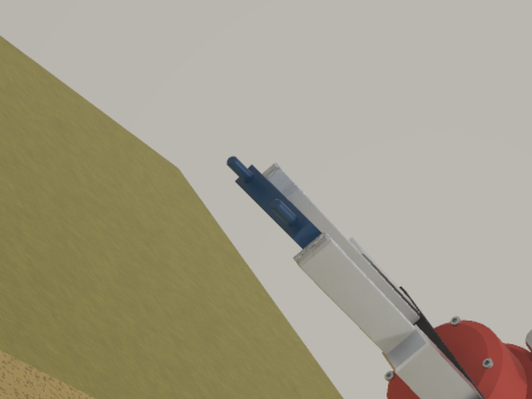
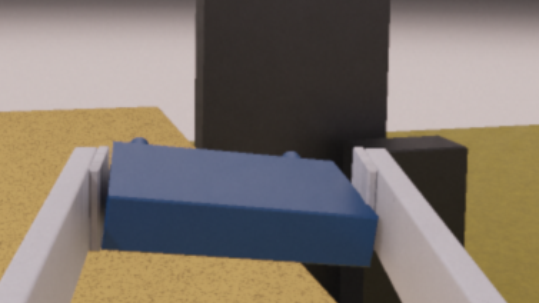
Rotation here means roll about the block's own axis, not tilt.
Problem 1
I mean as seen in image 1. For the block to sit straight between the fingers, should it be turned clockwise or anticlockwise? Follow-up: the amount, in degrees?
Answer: 7° clockwise

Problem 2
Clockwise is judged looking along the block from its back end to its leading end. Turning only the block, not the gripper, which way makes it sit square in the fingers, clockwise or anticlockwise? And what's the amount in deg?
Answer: 7° anticlockwise

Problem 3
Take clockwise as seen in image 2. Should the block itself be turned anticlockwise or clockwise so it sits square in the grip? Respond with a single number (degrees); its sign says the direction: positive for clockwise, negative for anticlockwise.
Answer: -7

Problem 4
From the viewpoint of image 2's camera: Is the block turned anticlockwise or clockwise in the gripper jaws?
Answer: Clockwise
